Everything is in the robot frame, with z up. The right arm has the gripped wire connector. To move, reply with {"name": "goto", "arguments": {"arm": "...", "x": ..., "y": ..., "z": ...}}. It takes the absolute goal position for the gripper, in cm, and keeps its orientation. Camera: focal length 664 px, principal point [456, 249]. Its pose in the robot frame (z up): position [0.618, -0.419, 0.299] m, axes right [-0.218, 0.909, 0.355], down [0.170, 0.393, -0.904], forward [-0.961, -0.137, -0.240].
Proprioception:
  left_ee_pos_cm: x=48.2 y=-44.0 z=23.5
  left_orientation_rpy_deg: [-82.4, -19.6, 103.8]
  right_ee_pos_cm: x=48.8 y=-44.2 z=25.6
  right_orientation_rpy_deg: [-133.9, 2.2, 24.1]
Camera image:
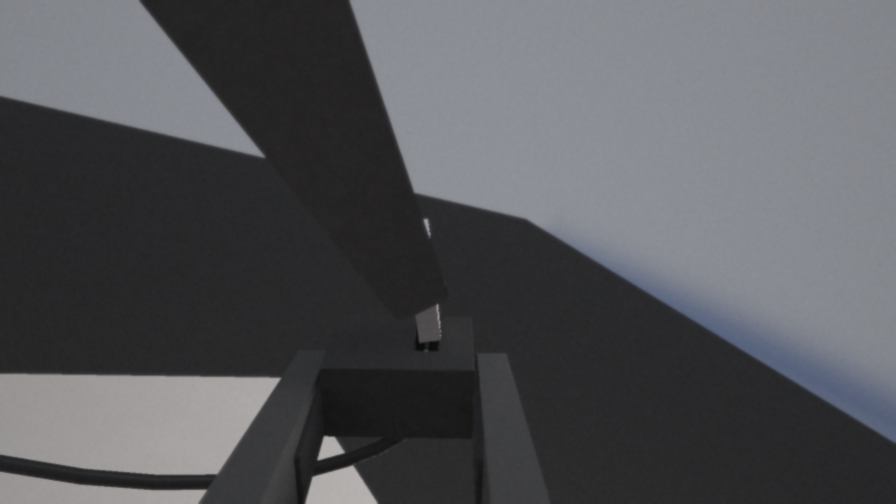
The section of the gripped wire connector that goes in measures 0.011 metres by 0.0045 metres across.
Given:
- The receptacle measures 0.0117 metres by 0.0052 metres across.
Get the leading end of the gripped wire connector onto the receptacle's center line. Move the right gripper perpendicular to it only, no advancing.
{"name": "goto", "arguments": {"arm": "right", "x": 49.0, "y": -44.2, "z": 25.6}}
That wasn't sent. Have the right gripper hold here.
{"name": "goto", "arguments": {"arm": "right", "x": 48.8, "y": -44.2, "z": 25.6}}
